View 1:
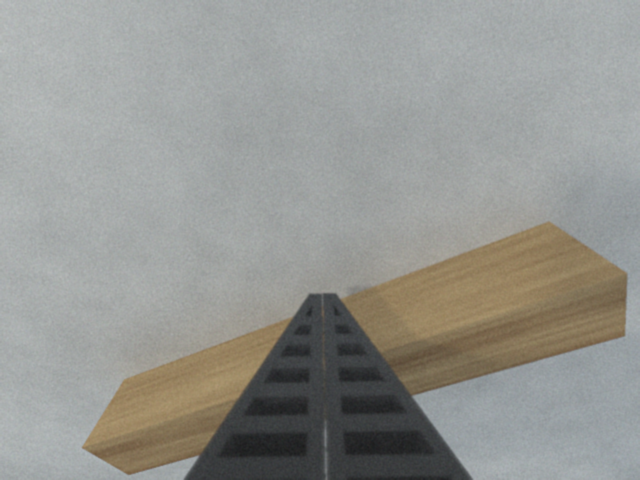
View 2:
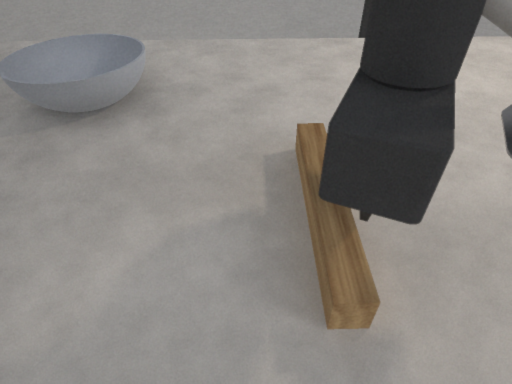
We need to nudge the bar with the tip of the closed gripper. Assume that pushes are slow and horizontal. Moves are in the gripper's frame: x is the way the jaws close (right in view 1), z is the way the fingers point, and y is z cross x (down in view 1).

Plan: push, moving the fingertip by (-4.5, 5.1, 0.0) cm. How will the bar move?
It slides, and turns counterclockwise by about 10° (seen from above).

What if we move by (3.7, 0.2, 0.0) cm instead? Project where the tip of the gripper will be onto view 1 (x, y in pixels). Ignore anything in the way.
(432, 302)
